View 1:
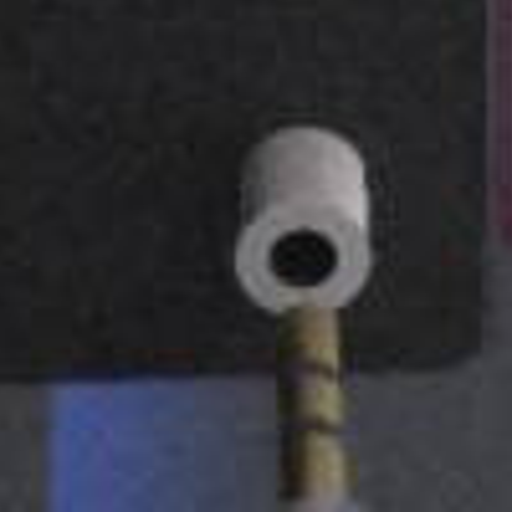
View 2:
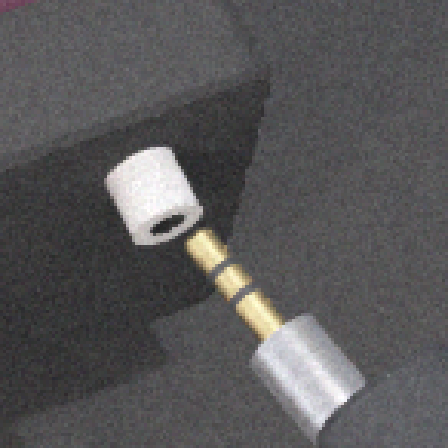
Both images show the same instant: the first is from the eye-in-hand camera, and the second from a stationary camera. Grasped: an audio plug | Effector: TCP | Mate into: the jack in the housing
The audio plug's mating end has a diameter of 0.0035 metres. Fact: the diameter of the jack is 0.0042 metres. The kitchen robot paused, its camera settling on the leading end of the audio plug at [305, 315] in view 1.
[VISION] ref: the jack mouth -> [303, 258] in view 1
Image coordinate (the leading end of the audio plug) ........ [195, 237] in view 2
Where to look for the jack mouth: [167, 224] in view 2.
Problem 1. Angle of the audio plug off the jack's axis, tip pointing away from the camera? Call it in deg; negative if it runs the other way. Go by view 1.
-12

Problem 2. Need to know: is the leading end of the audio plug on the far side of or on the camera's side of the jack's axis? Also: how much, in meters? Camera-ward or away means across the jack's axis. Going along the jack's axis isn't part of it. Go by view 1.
0.0020 m to the far side

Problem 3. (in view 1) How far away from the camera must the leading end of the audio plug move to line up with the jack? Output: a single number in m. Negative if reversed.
-0.0020

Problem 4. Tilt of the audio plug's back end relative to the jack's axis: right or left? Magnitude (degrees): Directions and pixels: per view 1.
1° right
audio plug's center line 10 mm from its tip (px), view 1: [311, 477]
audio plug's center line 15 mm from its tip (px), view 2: [287, 348]
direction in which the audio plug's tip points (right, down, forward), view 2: [-0.57, -0.67, 0.48]
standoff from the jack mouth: 0.0024 m
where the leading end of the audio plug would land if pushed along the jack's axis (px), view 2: [185, 217]
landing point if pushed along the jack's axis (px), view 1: [305, 287]
